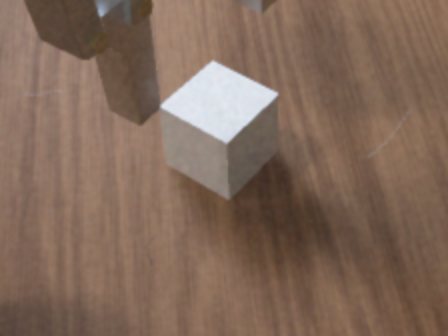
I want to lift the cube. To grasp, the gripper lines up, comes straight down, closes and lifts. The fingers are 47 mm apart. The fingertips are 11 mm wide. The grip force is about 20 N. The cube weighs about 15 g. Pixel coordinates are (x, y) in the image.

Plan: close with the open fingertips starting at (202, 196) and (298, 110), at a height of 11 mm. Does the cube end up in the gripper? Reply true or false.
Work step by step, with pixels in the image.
Way in: clear.
The fingers overlap it by 15 mm from their tips.
Width at the pads: 25 mm
Once gripped, the pads press on it head-on.
Weight: about 15 g
Center of mass: (220, 130), 11 mm horizontally from the middle of where it's gripped
The pads can hold that.
Answer: true
